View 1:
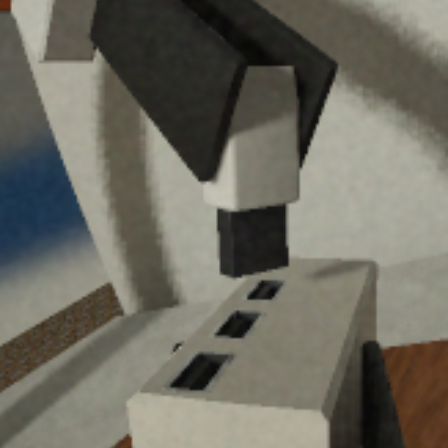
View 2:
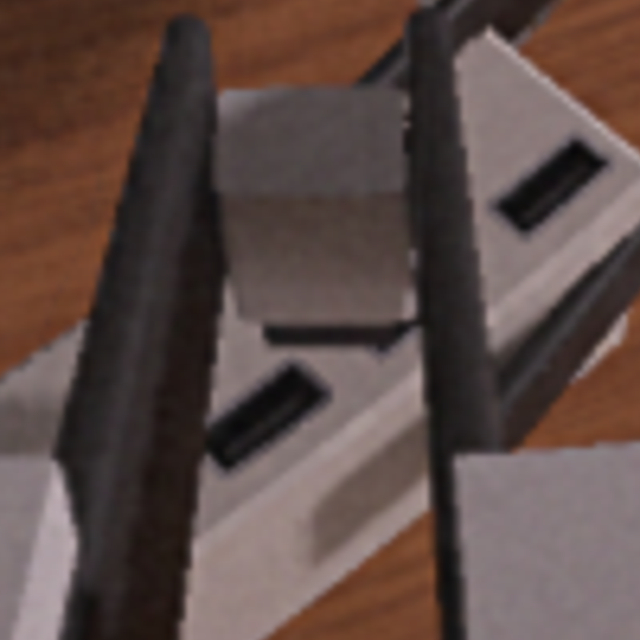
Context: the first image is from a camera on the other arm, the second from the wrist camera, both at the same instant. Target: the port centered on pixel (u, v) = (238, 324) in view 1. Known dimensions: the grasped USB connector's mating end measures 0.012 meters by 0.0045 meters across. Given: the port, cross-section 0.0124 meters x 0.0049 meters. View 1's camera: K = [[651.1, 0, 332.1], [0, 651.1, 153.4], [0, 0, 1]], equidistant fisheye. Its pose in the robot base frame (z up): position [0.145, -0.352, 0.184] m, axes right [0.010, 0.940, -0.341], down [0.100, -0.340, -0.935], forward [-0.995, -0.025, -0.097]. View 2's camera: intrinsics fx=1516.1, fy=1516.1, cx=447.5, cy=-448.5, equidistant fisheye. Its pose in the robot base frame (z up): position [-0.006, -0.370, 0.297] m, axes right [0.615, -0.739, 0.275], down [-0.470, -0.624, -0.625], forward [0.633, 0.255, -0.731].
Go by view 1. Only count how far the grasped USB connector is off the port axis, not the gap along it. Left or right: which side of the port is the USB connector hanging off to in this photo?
right
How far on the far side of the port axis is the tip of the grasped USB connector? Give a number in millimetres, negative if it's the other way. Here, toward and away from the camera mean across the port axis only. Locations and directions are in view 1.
8.9
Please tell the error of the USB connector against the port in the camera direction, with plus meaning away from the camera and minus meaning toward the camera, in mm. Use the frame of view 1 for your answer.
+8.9 mm
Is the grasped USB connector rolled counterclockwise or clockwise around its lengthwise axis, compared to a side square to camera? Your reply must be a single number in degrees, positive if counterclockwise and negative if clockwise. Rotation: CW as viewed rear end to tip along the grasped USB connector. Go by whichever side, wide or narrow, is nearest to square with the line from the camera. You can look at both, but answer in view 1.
35
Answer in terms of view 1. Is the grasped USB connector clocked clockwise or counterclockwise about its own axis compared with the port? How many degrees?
40° clockwise
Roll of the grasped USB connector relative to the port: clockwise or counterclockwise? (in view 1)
Clockwise
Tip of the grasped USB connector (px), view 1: (254, 270)
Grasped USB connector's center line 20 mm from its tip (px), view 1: (250, 157)
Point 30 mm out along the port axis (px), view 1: (232, 142)
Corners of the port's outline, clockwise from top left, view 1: (235, 311), (262, 312), (242, 338), (213, 336)
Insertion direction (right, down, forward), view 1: [0.01, 1.00, 0.10]
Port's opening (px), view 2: (412, 299)
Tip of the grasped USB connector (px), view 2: (331, 327)
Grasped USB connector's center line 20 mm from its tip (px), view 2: (320, 233)
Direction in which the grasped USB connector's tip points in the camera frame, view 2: [-0.02, 0.79, 0.61]
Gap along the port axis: 6.7 mm
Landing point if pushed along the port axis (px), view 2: (335, 354)
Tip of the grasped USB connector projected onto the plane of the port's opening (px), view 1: (255, 306)
